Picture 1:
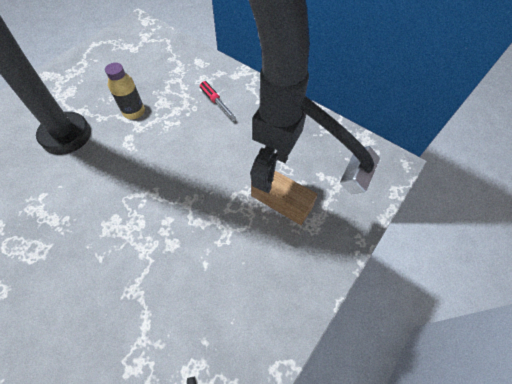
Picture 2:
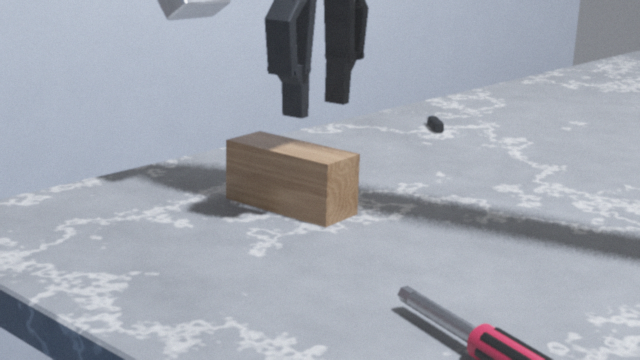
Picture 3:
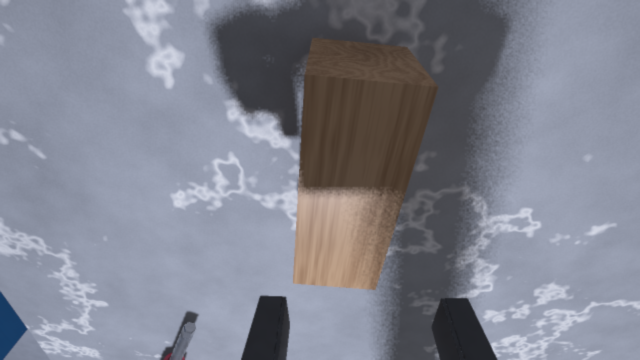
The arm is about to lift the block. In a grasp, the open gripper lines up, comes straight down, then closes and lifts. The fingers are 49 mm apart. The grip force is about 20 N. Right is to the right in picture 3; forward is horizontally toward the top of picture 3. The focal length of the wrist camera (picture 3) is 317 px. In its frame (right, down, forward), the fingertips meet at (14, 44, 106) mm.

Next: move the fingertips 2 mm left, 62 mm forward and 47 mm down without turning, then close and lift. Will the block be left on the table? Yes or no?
No
